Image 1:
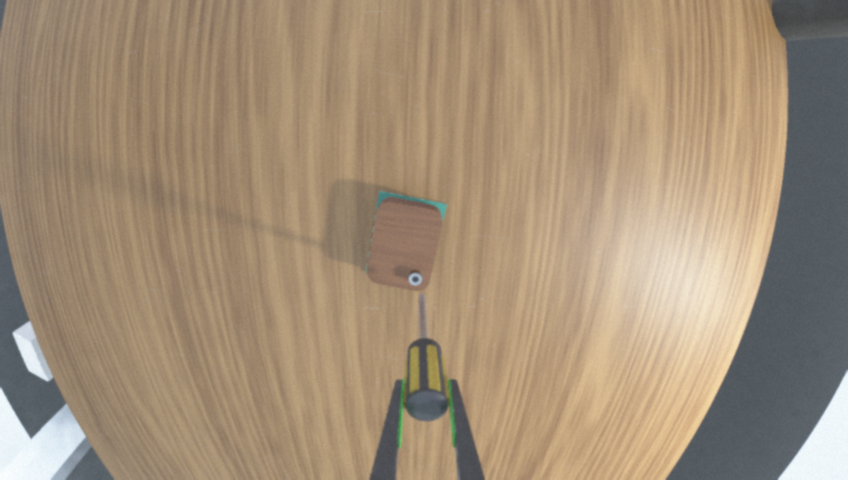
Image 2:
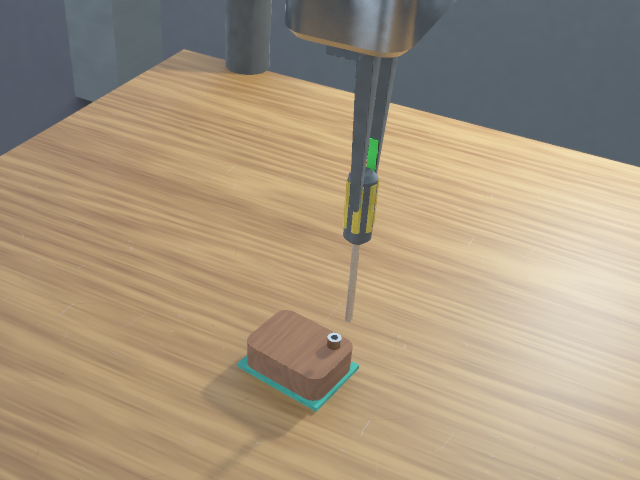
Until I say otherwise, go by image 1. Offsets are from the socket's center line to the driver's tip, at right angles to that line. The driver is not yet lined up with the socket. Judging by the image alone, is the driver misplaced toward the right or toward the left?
Toward the right
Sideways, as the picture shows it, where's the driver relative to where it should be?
Too far right
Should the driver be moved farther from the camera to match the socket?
No
